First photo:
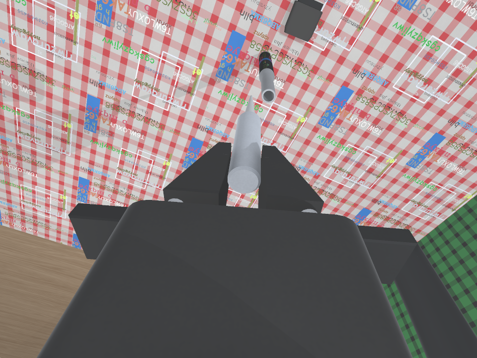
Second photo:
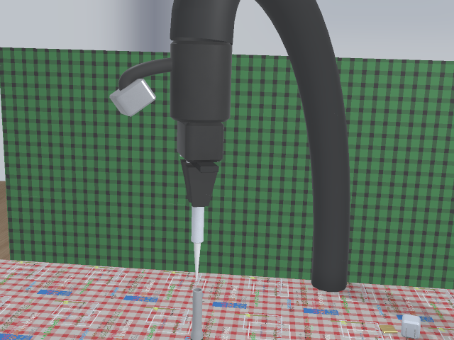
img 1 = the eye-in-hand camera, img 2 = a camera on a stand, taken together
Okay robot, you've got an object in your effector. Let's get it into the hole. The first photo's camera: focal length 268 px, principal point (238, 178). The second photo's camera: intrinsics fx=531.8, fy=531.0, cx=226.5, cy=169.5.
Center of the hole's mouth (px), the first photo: (268, 96)
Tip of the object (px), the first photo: (251, 96)
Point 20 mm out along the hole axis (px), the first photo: (269, 105)
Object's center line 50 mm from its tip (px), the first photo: (248, 125)
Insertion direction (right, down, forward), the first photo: [0.06, -0.57, 0.82]
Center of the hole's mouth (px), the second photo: (197, 289)
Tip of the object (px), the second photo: (196, 280)
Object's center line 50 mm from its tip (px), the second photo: (197, 237)
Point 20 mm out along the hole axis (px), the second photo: (198, 273)
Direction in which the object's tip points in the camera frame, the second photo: [-0.03, 0.98, 0.21]
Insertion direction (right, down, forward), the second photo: [-0.03, 0.98, 0.21]
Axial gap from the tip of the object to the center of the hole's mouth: 17.5 mm
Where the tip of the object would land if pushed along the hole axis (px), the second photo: (196, 295)
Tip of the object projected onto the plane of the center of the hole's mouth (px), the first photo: (251, 88)
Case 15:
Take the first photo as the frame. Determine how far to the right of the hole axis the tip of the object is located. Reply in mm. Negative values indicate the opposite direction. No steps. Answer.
-12.7
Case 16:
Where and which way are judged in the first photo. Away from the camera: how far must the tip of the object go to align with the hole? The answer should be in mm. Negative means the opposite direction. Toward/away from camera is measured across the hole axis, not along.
6.1
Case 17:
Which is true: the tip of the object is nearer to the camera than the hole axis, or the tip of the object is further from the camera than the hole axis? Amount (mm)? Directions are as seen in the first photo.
Nearer, 6.1 mm
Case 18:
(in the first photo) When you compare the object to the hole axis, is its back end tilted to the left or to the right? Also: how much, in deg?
0 degrees
